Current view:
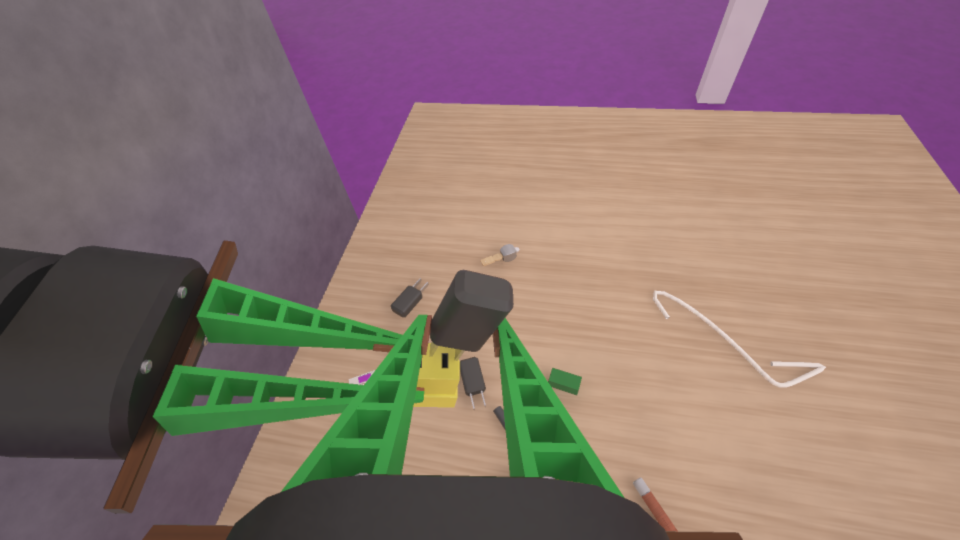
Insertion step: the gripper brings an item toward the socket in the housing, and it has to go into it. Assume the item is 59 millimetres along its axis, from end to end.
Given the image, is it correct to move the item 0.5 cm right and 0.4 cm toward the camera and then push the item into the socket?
Not yet. That move goes the wrong way. Swing the item's rear end 10° left, pivoting on its leading end. Twist it 3° counterclockwise, as seen from its rear end. Move the item 0.5 cm left and 0.4 cm toward the camera. Then slide it straight in.
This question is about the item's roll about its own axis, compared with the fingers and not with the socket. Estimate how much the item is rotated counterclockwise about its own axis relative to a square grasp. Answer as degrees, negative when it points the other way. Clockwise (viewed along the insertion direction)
0
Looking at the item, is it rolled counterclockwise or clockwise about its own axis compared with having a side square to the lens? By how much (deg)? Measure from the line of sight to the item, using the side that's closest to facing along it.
Counterclockwise, 27°
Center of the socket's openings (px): (431, 360)
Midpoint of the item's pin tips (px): (443, 353)
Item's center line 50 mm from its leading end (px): (479, 298)
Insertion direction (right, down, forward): [-0.17, 0.61, 0.78]
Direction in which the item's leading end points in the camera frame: [-0.35, 0.58, 0.74]
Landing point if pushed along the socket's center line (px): (443, 355)
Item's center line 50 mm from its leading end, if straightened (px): (456, 295)
